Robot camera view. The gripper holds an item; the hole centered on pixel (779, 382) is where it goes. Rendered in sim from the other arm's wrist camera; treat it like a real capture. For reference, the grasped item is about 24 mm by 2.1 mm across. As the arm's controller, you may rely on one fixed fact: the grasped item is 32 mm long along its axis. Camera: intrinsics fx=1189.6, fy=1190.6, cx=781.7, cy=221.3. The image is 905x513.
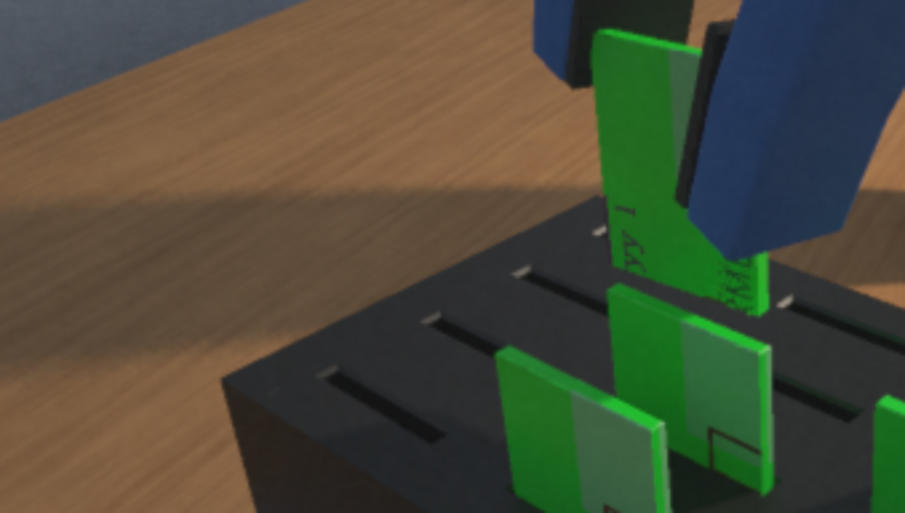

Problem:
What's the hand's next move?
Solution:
Turn the item 4° clockwise, as seen from its back end. Shift the item 12 mm right and 2 mm away from the camera. Then slide it straight in.
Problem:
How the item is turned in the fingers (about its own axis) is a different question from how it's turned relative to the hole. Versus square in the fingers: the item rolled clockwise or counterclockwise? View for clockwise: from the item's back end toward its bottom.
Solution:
counterclockwise
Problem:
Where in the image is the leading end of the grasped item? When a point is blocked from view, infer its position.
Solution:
(686, 287)
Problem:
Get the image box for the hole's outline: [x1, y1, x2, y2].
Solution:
[704, 349, 858, 420]
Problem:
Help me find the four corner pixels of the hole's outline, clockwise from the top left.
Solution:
(704, 357), (716, 349), (858, 410), (847, 420)
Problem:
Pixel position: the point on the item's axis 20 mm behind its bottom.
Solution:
(678, 142)
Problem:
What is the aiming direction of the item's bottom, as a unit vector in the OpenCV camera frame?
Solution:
[0.01, 0.89, 0.45]
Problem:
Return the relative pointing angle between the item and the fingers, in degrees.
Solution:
15
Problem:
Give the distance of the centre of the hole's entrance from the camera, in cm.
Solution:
16.3 cm
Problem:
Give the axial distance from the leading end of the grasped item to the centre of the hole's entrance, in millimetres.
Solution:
17
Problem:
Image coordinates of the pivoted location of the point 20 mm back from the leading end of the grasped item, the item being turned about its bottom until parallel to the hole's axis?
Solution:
(678, 142)
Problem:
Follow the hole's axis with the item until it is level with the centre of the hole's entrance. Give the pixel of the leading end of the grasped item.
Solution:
(691, 396)
